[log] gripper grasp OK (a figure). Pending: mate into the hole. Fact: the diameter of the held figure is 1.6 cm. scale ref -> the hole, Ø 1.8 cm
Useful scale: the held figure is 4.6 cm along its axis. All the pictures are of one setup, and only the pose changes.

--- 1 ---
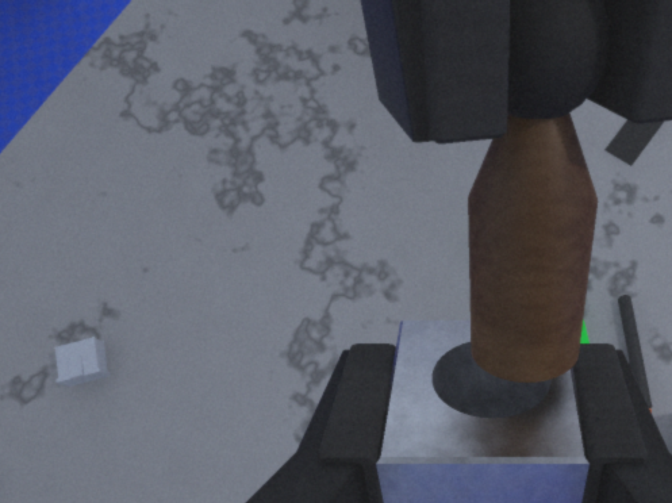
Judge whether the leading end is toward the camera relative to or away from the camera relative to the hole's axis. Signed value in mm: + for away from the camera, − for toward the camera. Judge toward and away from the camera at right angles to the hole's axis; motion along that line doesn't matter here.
2

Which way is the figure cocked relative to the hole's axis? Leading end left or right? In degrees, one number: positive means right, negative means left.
0.5
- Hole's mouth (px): [491, 375]
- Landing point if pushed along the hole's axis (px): [523, 369]
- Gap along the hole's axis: 3 mm

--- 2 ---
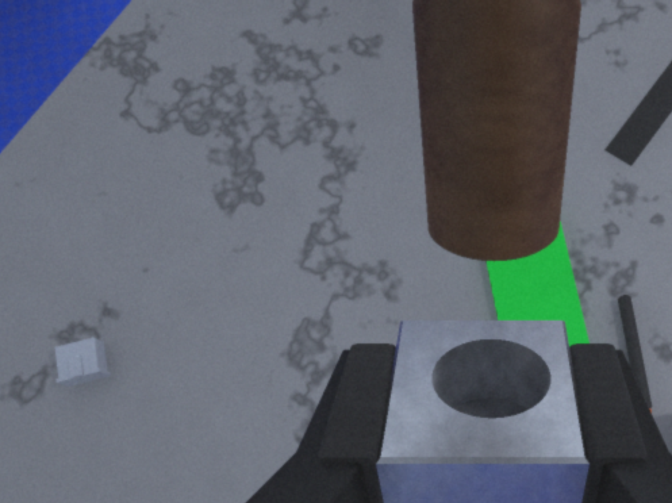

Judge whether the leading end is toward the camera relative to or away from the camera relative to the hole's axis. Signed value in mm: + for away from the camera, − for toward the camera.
0

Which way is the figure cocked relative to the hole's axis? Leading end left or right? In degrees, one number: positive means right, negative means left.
0.0
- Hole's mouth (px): [491, 375]
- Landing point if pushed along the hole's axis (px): [491, 375]
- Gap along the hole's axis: 24 mm

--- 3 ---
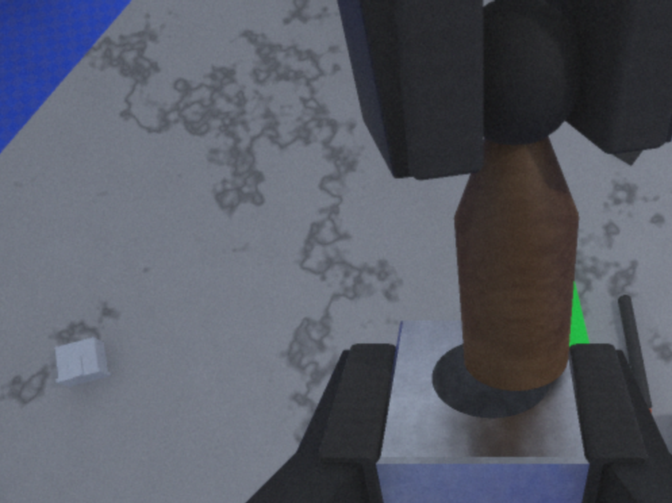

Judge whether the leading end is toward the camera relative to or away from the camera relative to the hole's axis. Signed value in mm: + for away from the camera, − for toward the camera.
3

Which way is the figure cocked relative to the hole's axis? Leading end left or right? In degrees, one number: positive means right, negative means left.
2.2
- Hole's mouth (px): [491, 375]
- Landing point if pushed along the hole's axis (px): [515, 362]
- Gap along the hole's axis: 1 mm

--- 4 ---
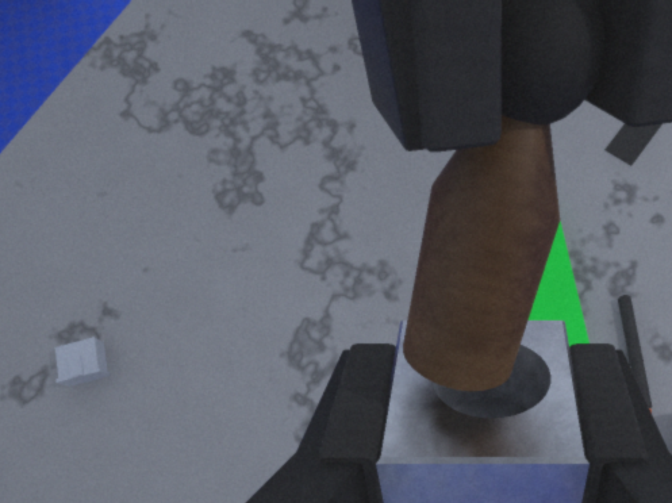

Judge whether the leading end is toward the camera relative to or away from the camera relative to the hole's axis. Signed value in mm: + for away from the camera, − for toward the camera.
-2

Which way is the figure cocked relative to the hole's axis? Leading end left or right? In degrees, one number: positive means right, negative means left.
-13.5
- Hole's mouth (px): [491, 375]
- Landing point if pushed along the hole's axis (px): [458, 382]
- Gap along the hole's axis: 5 mm
